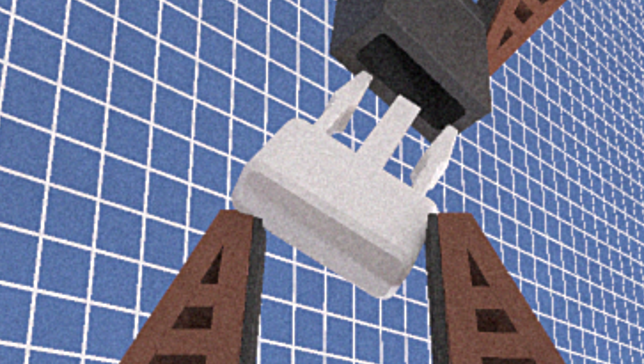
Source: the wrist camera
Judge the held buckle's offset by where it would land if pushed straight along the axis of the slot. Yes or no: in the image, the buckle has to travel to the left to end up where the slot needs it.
No
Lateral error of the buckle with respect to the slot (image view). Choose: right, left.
Left
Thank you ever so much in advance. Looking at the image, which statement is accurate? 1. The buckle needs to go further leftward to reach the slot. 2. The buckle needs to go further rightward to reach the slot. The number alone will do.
2
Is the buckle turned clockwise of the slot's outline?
No.
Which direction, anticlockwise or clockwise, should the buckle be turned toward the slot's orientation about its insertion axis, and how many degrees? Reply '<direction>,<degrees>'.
clockwise,21
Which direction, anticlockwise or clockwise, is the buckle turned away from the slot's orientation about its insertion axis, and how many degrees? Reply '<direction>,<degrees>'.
anticlockwise,21
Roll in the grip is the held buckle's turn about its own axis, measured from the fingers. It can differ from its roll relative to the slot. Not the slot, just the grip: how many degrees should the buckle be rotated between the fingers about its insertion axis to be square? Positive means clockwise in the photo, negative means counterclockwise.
-26°
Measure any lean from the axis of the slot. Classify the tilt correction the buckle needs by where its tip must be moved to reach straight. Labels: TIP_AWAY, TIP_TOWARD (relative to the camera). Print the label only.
TIP_TOWARD
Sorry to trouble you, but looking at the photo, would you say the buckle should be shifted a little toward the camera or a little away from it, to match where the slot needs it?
toward
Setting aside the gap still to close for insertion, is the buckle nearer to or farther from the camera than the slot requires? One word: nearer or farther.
farther
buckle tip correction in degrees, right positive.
-14
